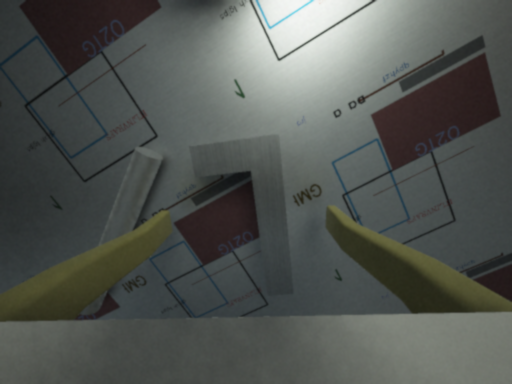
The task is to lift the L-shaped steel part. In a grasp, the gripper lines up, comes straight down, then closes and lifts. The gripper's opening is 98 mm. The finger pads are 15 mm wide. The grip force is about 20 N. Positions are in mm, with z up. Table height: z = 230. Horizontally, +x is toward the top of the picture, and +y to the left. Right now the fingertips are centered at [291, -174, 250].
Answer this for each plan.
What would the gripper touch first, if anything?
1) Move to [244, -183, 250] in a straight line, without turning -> Nothing
